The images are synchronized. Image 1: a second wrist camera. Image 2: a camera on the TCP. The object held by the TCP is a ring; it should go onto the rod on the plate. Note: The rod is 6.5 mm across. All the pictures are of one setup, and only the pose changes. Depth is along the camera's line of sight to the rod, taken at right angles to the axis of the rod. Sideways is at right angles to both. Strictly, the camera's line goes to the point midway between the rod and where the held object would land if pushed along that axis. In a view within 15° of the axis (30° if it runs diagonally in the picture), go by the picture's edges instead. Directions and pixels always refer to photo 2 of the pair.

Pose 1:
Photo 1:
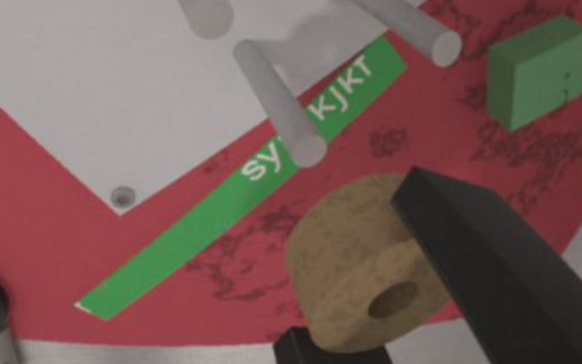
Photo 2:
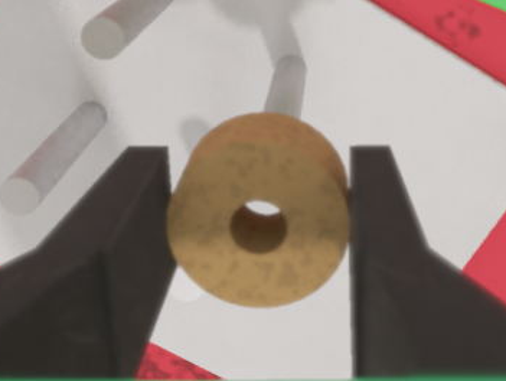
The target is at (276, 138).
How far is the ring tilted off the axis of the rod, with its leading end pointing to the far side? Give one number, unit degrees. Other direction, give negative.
0
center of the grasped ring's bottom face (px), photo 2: (266, 190)

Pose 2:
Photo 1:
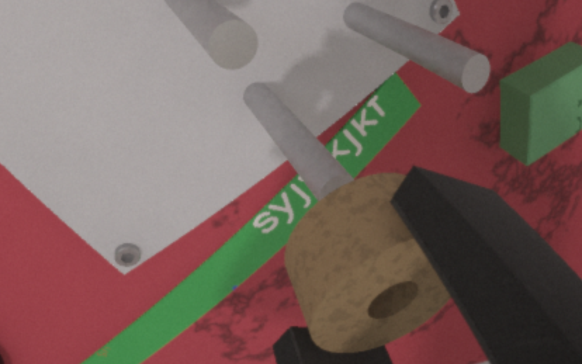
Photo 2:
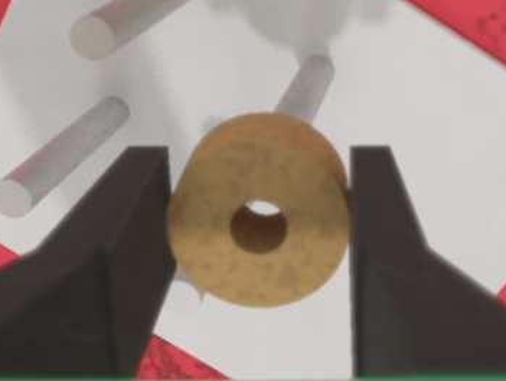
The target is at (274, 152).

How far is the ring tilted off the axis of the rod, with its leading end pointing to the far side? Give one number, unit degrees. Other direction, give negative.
4
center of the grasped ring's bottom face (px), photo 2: (266, 190)

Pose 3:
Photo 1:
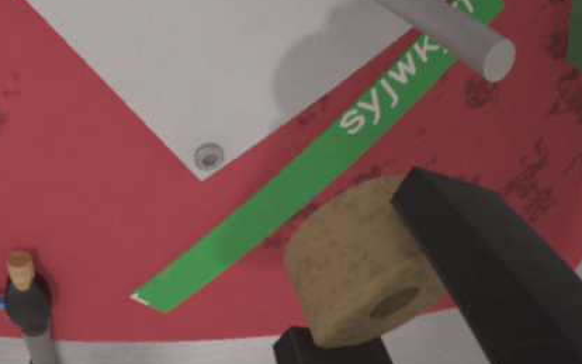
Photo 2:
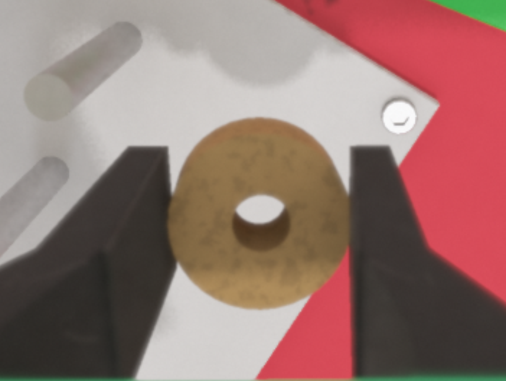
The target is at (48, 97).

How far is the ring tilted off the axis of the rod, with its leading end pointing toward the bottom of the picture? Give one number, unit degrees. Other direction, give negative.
6
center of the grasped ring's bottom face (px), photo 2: (259, 197)
